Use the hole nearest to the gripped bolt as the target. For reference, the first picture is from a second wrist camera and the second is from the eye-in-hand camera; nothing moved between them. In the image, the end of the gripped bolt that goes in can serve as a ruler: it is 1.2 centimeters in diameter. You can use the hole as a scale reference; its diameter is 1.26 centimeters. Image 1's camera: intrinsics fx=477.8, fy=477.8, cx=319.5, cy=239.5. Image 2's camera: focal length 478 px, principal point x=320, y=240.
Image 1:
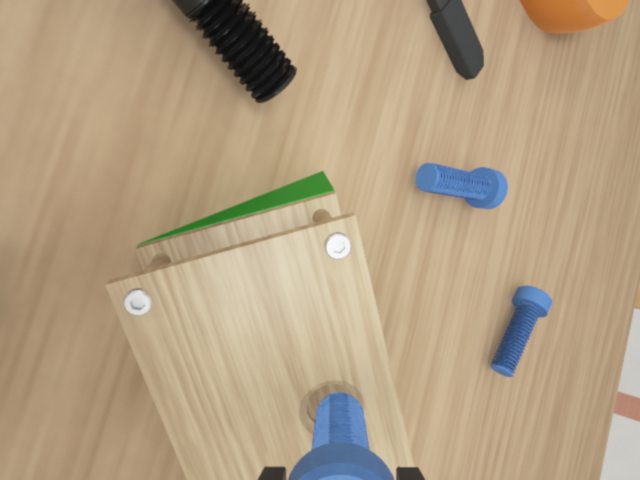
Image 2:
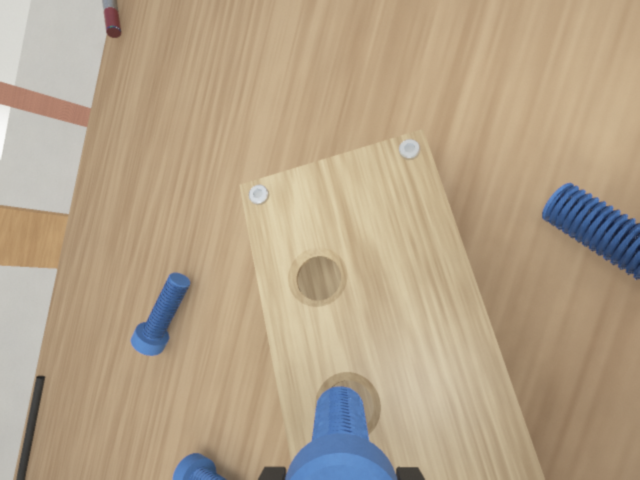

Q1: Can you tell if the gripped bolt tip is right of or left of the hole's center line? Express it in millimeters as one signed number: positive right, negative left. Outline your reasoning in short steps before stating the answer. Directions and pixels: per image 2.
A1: Leading end at x=339, y=409, hole at x=347, y=406
Gap along the axis ≈ 3.3 mm
Pushed straight in, it lands at x=342, y=409
Its miss has a component of 5.5 px left
Scale that way ≈ 3.97 px/mm
Offset = 5.5 / 3.97 = 1.4 mm
So: -1.4
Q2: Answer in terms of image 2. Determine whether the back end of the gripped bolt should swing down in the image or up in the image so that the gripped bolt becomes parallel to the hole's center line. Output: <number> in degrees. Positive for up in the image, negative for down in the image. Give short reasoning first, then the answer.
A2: Leading end at x=339, y=409
30 mm back along its center line: x=340, y=467
If it were straight, that would be at x=314, y=415
The difference has a component of 51.5 px down in the image
At about 5.93 px/mm, that's 51.5 / 5.93 = 8.7 mm
Its back end leans asin(8.7 / 30) = 17° that way, so its leading end points up in the image
So: 17
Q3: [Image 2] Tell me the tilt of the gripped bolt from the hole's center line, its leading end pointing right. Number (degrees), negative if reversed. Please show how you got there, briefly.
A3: Leading end at x=339, y=409
30 mm back along its center line: x=340, y=467
If it were straight, that would be at x=314, y=415
The difference has a component of 24.9 px right
At about 5.4 px/mm, that's 24.9 / 5.4 = 4.6 mm
Its back end leans asin(4.6 / 30) = 9° that way, so its leading end points left
So: -9
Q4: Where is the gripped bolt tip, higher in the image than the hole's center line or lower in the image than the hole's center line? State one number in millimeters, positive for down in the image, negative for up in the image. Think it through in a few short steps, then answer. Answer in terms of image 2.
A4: Leading end at x=339, y=409, hole at x=347, y=406
Gap along the axis ≈ 3.3 mm
Pushed straight in, it lands at x=342, y=409
Its miss has a component of 2.7 px down in the image
Scale that way ≈ 4.25 px/mm
Offset = 2.7 / 4.25 = 0.6 mm
So: 0.6
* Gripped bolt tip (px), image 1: x=339, y=415
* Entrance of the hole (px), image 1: x=332, y=409
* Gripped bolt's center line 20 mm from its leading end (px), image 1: x=340, y=451
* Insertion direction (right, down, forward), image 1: [-0.13, -0.27, 0.95]
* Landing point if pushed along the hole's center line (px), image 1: x=337, y=407
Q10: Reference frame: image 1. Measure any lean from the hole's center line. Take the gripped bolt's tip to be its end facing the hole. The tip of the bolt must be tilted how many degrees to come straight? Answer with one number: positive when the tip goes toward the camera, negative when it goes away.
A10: +18°
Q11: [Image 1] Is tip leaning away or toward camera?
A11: away
